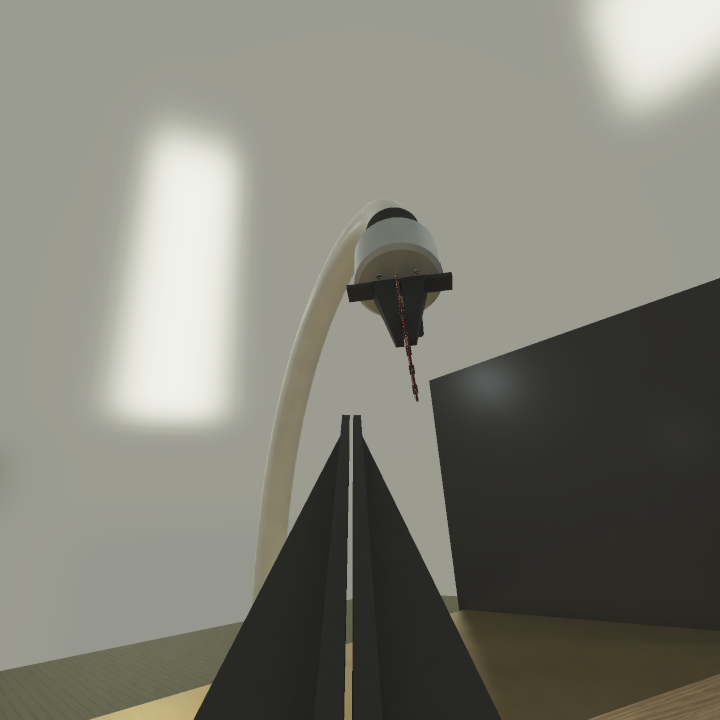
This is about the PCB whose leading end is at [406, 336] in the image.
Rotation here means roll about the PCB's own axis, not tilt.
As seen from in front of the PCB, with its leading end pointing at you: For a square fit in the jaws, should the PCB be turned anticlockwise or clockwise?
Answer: clockwise
